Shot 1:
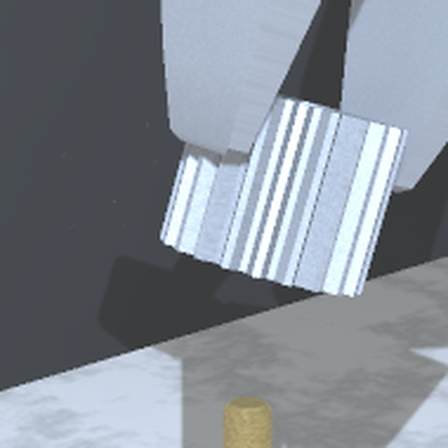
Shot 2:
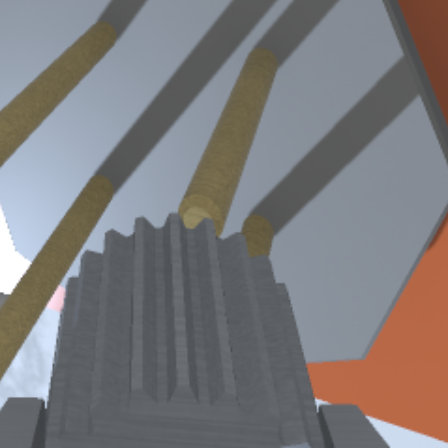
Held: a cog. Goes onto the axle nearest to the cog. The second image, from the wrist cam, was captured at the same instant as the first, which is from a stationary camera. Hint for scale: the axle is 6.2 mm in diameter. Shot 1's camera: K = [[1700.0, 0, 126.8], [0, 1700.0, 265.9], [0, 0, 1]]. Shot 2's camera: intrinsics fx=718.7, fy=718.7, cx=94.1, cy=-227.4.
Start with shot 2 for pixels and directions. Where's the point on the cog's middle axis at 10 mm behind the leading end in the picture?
[180, 411]
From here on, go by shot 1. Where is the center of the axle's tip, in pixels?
[247, 402]
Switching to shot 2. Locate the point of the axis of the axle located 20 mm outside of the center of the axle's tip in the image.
[153, 336]
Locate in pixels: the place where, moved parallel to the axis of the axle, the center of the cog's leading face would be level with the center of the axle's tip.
[212, 227]
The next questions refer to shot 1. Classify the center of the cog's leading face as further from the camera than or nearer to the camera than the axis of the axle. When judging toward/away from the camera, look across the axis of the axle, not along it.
Further
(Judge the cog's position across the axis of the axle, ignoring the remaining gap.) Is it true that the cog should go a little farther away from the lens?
No
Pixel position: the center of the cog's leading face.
[260, 265]
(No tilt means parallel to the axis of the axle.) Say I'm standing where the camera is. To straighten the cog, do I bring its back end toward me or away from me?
Toward
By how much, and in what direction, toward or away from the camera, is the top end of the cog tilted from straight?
9° away from the camera
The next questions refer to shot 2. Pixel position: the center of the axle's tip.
[198, 223]
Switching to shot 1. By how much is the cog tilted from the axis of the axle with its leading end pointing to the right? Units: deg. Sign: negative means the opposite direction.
-15
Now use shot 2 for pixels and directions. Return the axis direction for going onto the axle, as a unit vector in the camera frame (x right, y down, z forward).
[0.37, -0.02, 0.93]
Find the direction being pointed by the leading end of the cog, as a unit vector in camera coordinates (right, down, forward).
[0.07, -0.06, 1.00]
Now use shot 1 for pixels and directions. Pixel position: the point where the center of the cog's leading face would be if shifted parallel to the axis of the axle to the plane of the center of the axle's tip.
[259, 399]
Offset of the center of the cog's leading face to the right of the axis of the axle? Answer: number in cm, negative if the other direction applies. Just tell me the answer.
0.1
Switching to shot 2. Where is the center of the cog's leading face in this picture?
[176, 324]
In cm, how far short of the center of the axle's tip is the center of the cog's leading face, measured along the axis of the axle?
1.7 cm
